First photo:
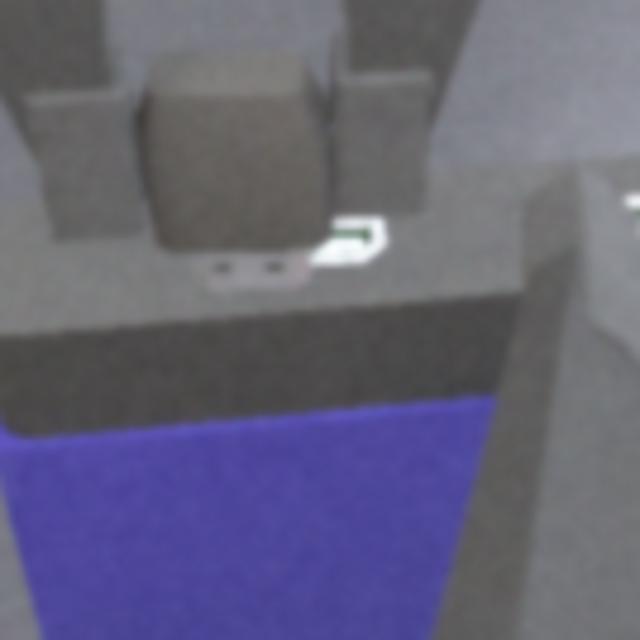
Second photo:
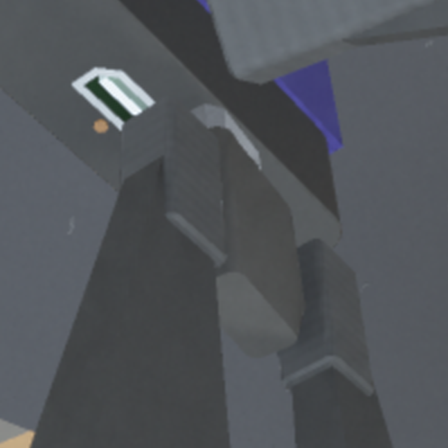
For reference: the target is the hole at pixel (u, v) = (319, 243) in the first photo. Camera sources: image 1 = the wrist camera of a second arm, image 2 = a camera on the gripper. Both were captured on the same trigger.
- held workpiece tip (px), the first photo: [253, 276]
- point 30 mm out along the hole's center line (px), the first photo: [314, 67]
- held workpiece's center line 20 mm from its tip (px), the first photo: [237, 158]
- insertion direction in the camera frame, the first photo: [-0.06, 0.72, 0.69]
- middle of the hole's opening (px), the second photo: [128, 107]
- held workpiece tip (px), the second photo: [227, 136]
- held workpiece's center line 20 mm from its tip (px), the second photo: [238, 240]
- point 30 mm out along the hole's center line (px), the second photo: [124, 256]
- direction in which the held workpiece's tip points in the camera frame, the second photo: [-0.02, -0.65, 0.76]
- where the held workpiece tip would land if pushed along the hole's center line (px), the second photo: [225, 105]
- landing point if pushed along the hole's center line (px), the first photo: [255, 313]
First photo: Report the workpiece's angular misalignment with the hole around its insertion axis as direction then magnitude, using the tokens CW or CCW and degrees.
CW 7
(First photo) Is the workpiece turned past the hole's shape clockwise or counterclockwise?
clockwise
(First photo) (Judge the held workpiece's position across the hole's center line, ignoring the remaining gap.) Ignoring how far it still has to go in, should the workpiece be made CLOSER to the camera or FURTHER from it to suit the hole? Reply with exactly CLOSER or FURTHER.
FURTHER
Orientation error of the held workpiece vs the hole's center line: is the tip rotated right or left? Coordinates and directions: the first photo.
right
